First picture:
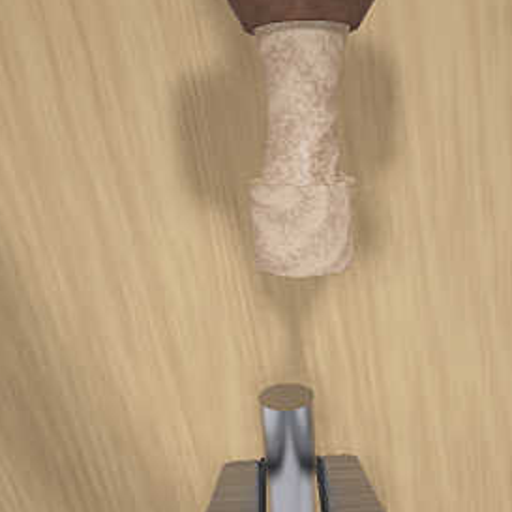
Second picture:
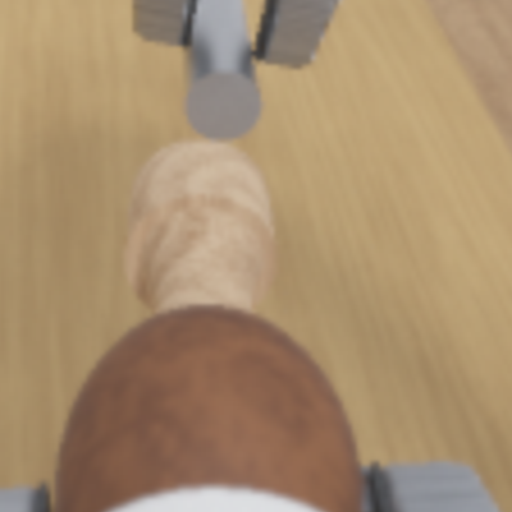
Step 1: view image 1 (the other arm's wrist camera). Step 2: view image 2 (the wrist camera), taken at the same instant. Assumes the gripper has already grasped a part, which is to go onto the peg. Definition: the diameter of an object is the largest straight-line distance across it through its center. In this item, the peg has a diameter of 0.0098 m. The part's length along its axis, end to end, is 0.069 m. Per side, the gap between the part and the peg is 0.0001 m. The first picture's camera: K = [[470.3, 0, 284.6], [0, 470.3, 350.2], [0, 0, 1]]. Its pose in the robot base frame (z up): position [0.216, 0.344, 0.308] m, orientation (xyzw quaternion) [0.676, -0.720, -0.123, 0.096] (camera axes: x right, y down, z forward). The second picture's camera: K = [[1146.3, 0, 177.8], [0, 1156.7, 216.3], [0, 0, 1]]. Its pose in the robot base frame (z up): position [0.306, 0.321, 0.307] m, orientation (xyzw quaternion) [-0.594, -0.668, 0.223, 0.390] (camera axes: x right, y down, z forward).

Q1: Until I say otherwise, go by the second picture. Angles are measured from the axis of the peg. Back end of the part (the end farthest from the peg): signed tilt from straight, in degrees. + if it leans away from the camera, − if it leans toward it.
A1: -2.7°
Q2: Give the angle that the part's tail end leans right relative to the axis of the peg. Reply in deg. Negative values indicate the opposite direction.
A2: -1.0
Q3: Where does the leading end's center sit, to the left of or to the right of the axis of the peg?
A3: Left
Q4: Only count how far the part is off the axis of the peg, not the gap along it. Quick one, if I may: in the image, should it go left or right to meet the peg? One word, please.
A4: right
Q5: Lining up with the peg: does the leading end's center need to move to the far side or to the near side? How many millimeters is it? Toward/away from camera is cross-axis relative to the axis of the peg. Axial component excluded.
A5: Far side, 0.5 mm
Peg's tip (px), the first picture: (286, 396)
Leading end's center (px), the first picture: (302, 263)
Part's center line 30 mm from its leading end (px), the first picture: (301, 35)
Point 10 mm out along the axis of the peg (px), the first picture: (283, 343)
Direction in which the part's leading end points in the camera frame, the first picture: [0.02, 0.90, 0.44]
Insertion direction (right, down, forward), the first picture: [0.05, 0.91, 0.40]
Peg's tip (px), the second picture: (223, 106)
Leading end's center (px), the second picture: (199, 201)
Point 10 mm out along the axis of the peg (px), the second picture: (228, 144)
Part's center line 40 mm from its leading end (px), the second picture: (207, 448)
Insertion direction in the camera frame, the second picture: [-0.02, -0.53, 0.85]
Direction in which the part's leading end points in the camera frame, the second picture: [0.00, -0.49, 0.87]
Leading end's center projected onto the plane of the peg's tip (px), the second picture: (192, 105)
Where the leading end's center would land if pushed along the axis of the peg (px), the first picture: (308, 393)
